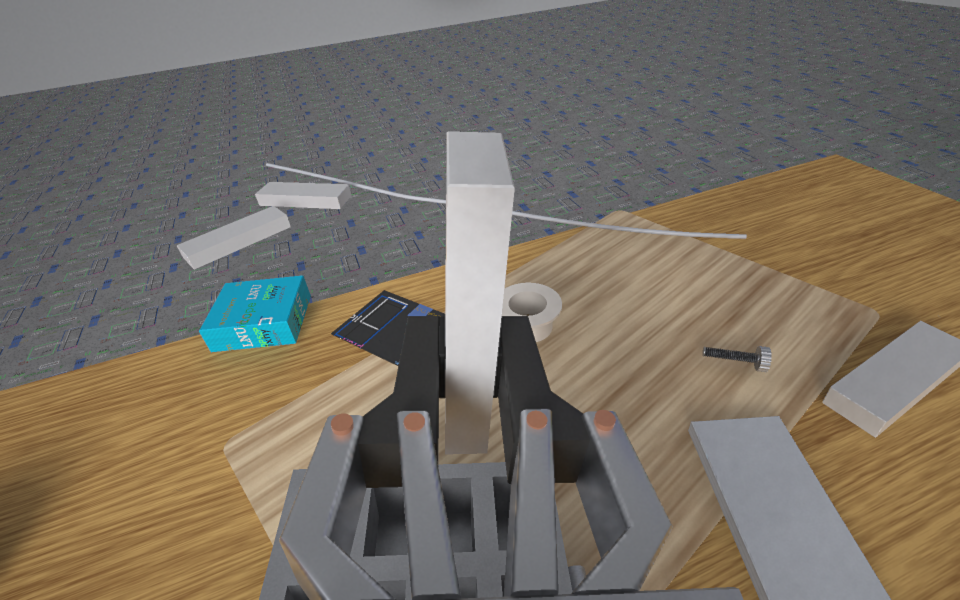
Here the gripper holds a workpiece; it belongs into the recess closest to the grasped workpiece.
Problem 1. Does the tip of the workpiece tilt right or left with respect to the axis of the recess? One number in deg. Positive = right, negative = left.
-1
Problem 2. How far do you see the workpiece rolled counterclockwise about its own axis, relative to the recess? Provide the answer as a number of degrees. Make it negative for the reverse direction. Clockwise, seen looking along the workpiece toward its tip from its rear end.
0
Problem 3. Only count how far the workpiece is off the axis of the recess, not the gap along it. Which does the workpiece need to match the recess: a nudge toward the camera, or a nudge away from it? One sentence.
It needs a nudge toward the camera.
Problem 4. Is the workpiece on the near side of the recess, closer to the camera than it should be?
No
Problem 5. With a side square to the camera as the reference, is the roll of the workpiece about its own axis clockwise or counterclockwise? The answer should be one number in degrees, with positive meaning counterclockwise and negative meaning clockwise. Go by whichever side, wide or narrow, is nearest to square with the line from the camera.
4
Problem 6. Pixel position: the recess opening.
[452, 513]
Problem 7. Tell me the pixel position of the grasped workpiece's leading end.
[464, 418]
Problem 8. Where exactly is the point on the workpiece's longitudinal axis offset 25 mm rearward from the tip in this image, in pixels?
[467, 364]
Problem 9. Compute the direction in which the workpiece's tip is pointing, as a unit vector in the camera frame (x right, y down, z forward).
[-0.05, 0.77, 0.64]
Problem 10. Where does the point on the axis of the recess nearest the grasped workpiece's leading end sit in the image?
[451, 420]
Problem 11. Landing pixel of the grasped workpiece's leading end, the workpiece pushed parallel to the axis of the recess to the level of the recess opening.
[463, 510]
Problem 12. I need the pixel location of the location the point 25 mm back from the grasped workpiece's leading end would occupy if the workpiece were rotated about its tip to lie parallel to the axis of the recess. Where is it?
[465, 363]
